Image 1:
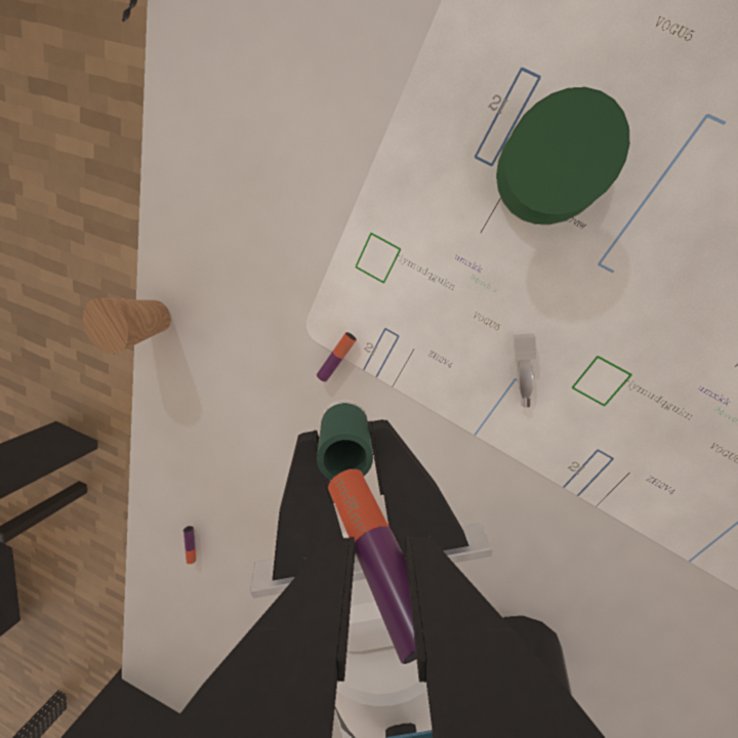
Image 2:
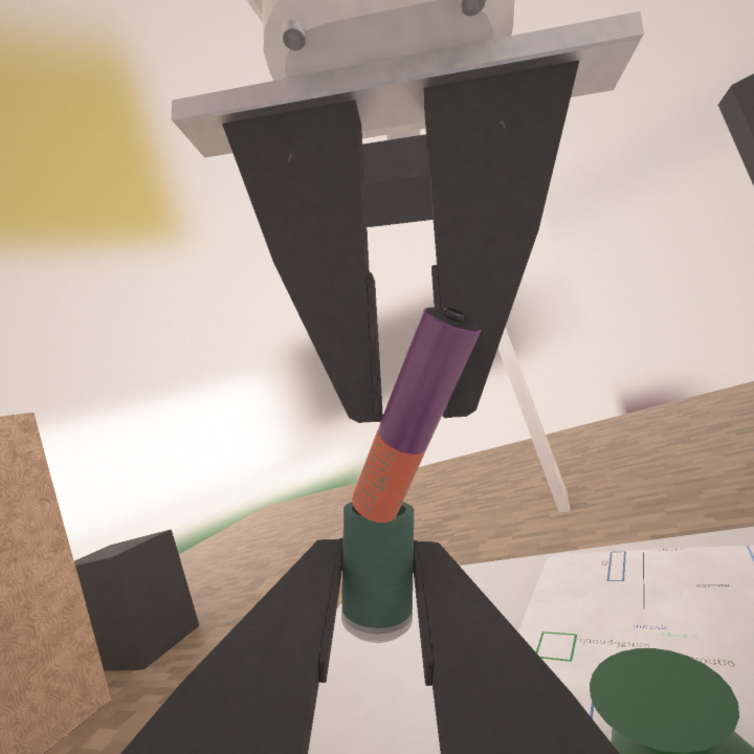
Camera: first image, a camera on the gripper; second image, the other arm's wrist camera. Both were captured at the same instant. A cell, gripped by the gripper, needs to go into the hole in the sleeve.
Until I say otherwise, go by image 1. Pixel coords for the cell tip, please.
(345, 480)

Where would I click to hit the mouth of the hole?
(345, 459)

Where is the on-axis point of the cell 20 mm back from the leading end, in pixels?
(374, 544)

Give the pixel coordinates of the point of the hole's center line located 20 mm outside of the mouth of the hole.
(346, 503)

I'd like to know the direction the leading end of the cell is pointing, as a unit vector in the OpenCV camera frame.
[-0.41, -0.60, 0.68]

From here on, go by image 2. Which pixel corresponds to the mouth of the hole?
(378, 508)

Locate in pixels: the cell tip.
(374, 504)

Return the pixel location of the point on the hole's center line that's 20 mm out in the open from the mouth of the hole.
(380, 422)

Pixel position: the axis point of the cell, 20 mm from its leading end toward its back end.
(405, 430)

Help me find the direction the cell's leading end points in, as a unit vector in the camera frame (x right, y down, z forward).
[-0.31, 0.86, 0.40]

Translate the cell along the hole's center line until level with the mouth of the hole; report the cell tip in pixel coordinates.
(374, 516)

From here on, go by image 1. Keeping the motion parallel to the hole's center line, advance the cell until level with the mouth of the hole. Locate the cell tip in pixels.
(345, 475)

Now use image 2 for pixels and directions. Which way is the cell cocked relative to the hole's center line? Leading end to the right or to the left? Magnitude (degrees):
17° left

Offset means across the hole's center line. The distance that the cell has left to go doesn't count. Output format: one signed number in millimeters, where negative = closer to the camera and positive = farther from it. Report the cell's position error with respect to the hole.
-5.4

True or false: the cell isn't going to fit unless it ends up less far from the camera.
False

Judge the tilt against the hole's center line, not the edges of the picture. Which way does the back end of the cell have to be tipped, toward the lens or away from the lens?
Away from the lens
